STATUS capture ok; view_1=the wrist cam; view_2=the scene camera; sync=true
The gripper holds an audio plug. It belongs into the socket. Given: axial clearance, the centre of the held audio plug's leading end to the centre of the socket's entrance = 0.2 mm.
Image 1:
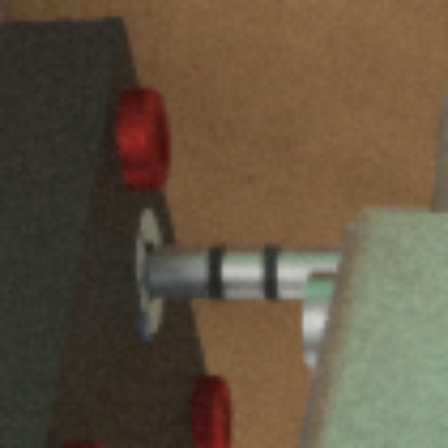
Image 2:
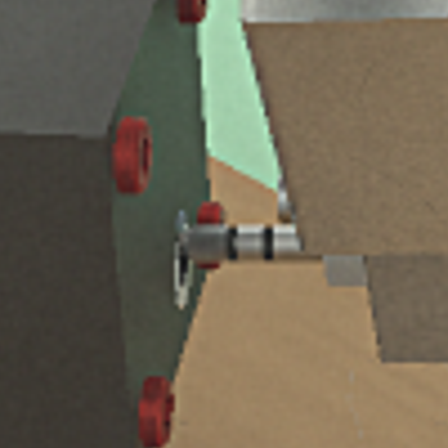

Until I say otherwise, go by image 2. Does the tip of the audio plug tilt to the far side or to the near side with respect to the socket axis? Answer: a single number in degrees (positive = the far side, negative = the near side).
2
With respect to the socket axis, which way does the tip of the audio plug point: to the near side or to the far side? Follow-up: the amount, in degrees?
2° to the far side
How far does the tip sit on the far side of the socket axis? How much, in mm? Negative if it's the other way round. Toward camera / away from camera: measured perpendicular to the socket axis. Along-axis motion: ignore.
0.2
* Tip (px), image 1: x=147, y=272
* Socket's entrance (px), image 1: x=150, y=270
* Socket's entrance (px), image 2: x=182, y=265
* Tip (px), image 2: x=186, y=244
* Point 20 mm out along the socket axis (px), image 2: x=390, y=275
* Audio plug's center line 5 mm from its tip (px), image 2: x=237, y=244
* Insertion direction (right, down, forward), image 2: [-0.98, -0.06, 0.21]
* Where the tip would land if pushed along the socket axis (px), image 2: x=184, y=244
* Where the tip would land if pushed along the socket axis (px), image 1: x=143, y=272
